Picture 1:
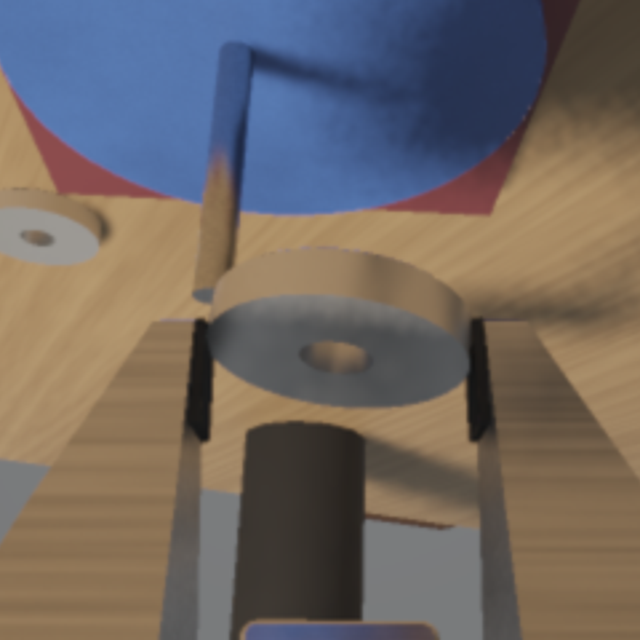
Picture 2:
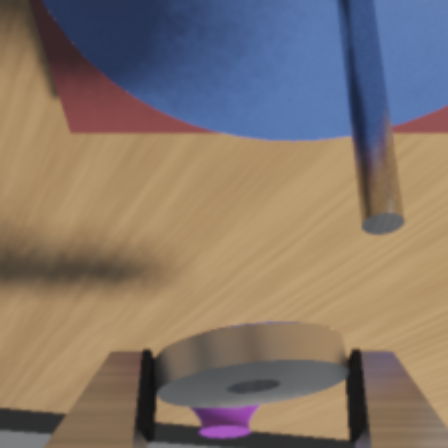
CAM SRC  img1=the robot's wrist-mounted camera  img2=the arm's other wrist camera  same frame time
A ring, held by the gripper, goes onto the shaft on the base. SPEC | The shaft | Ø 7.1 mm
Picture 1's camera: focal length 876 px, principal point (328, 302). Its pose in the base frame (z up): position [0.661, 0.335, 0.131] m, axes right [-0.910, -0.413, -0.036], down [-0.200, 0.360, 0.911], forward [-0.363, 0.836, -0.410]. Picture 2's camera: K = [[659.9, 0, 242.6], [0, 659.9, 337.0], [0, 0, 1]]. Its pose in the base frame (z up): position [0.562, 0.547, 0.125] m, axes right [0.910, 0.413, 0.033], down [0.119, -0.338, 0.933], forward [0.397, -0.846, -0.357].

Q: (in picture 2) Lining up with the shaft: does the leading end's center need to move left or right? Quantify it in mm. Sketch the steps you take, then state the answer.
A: Leading end at (249, 352), shaft at (383, 224)
Gap along the axis ≈ 13.2 mm
Pushed straight on, it lands at (246, 290)
Its miss has a component of 139.7 px left
Scale that way ≈ 5.49 px/mm
Offset = 139.7 / 5.49 = 25.4 mm
=> right, 25.4 mm

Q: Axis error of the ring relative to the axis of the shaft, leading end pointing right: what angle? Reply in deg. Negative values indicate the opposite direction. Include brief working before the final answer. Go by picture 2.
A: Leading end at (249, 352)
10 mm back along its center line: (255, 403)
If it were straight, that would be at (251, 402)
The difference has a component of 3.7 px right
At about 5.29 px/mm, that's 3.7 / 5.29 = 0.7 mm
Its back end leans asin(0.7 / 10) = 4° that way, so its leading end points left
=> -4

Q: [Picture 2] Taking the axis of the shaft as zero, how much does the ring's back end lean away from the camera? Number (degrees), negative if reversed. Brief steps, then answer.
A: Leading end at (249, 352)
10 mm back along its center line: (255, 403)
If it were straight, that would be at (251, 402)
The difference has a component of 1.1 px away from the camera
At about 1.5 px/mm, that's 1.1 / 1.5 = 0.7 mm
Its back end leans asin(0.7 / 10) = 4° that way, so its leading end points towards the camera
=> +4

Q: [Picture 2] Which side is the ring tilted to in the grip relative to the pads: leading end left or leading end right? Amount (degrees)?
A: left, 6°

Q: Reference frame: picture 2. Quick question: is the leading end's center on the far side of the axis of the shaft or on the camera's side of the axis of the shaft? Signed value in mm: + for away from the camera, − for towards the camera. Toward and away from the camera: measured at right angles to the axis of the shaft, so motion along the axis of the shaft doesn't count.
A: +21.3

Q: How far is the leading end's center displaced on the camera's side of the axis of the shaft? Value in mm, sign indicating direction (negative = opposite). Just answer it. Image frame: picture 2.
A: -21.3

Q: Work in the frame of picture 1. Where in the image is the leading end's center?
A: (341, 315)

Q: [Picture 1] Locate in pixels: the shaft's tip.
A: (212, 296)

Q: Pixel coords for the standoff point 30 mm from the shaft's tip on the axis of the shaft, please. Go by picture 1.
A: (195, 467)

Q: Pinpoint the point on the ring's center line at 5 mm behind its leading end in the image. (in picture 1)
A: (337, 347)

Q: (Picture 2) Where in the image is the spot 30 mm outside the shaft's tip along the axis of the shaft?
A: (404, 398)

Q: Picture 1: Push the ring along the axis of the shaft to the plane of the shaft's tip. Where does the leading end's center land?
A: (344, 233)

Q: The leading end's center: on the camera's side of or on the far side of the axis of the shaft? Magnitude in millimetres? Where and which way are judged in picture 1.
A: camera's side, 26.2 mm

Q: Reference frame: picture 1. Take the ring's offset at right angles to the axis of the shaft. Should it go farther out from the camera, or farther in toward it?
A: Farther out from the camera, 26.2 mm.
